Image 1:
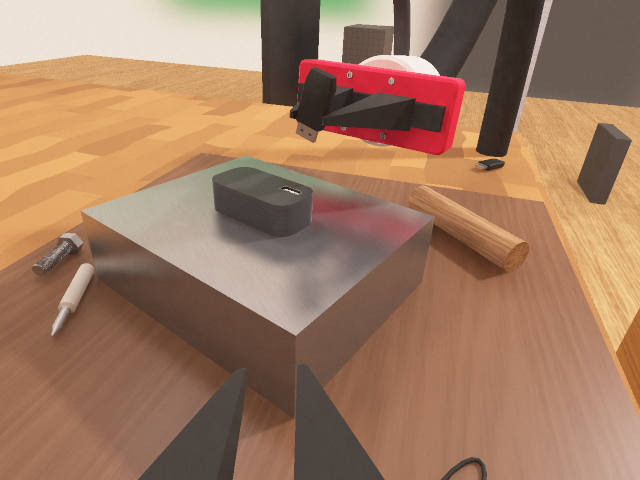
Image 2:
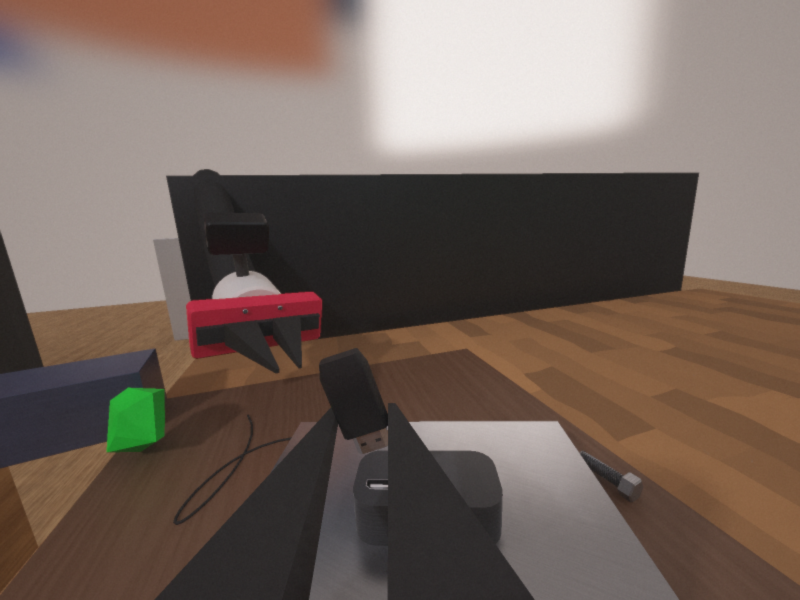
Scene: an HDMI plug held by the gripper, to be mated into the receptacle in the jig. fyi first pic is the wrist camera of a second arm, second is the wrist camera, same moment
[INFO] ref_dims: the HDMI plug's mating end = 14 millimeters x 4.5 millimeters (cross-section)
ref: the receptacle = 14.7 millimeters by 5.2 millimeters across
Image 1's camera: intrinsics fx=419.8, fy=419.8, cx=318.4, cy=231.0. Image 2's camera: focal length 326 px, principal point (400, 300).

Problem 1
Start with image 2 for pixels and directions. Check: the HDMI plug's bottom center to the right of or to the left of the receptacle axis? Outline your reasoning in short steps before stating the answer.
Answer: Bottom at (374, 447), receptacle at (382, 484)
Gap along the axis ≈ 31.3 mm
Pushed straight in, it lands at (379, 510)
Its miss has a component of 4.5 px to the left
Scale that way ≈ 2.24 px/mm
Offset = 4.5 / 2.24 = 2.0 mm
So: left
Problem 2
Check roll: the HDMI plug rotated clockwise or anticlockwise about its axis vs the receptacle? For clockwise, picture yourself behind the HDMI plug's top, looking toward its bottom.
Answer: anticlockwise
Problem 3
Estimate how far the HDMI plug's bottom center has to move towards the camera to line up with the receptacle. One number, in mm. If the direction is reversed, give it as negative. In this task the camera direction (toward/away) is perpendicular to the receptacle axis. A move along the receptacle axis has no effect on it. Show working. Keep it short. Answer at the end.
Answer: Image 2: bottom at (374, 447), receptacle at (382, 484)
Image 1: bottom at (306, 137), receptacle at (291, 190)
Let g be the gap along the axis, d the offset away from image 2's camera, and s the offset to the right in image 2
s ≈ -2.0 mm
In image 2 it looks 13.4 mm out along the axis: 0.74 g + 0.67 d + 0.01 s = 13.4
In image 1 it looks 33.3 mm out along the axis: 0.92 g - 0.35 d + 0.2 s = 33.3
Solving: g = 31.2 mm, d = -14.4 mm
So: -14.4
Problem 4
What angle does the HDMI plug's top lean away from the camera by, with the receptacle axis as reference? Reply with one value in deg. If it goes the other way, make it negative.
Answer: 2
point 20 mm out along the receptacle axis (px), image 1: (291, 160)
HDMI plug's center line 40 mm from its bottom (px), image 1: (323, 75)
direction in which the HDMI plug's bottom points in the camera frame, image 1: [-0.26, 0.75, 0.60]
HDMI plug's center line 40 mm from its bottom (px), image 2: (339, 360)
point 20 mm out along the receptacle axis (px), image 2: (379, 447)
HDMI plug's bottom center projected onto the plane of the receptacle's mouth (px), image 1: (304, 183)
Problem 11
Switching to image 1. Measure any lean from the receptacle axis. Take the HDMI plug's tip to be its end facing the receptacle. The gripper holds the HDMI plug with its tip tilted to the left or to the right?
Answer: The tip is tilted to the left.
